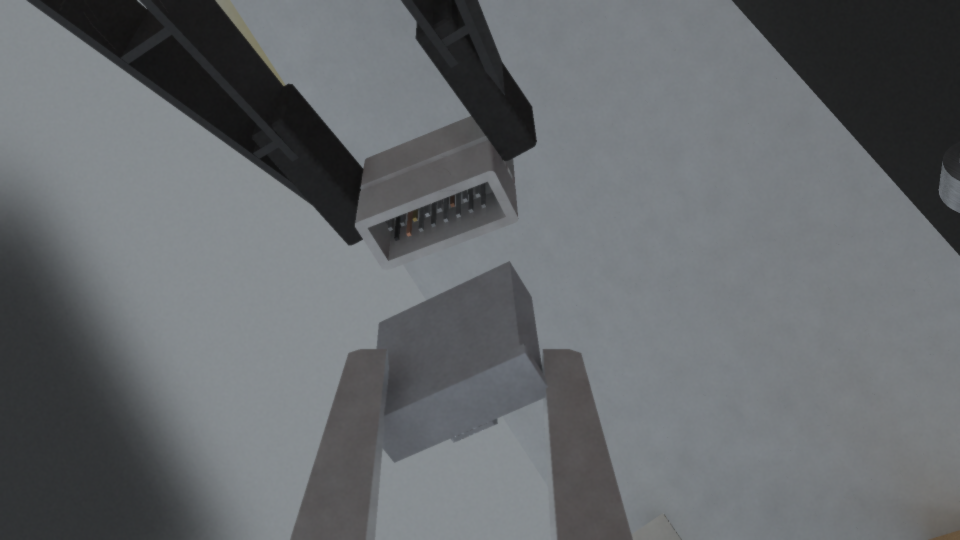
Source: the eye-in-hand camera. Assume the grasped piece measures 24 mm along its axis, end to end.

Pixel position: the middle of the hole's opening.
[436, 222]
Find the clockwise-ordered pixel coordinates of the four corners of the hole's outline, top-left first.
[367, 228], [487, 181], [506, 216], [388, 261]
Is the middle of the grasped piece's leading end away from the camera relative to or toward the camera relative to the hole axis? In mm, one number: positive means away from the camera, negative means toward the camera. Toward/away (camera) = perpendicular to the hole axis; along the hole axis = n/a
-2.7
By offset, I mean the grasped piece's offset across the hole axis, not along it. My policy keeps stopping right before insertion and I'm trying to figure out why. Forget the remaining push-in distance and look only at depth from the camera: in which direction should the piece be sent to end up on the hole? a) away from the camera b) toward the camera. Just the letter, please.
a
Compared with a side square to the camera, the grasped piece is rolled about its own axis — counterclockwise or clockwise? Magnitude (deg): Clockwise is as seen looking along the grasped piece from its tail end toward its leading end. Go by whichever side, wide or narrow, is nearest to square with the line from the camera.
28° counterclockwise
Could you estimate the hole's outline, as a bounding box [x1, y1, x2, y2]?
[367, 181, 506, 261]
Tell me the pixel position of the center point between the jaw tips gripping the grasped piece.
[465, 357]
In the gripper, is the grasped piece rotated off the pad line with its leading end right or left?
Left
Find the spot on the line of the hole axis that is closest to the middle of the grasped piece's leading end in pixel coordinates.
[433, 321]
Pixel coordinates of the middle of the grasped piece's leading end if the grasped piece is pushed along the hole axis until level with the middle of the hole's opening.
[455, 210]
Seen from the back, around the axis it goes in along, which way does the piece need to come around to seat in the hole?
Clockwise
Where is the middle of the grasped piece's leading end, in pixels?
[454, 308]
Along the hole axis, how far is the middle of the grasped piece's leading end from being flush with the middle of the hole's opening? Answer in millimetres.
27.4 mm
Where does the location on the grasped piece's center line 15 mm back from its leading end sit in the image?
[456, 368]
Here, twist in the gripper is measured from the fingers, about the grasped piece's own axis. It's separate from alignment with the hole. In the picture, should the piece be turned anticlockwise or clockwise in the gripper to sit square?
clockwise
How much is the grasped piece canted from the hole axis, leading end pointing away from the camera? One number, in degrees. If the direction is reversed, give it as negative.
6
